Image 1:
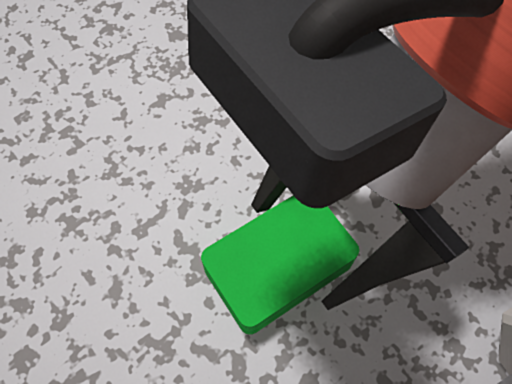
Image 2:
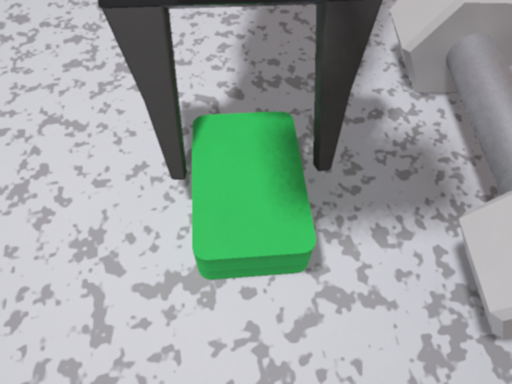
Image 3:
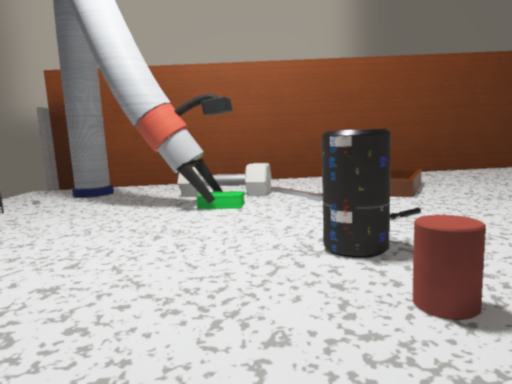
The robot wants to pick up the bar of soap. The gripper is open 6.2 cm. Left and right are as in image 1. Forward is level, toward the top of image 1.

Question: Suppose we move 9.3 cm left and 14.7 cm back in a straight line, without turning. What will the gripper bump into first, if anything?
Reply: The bar of soap
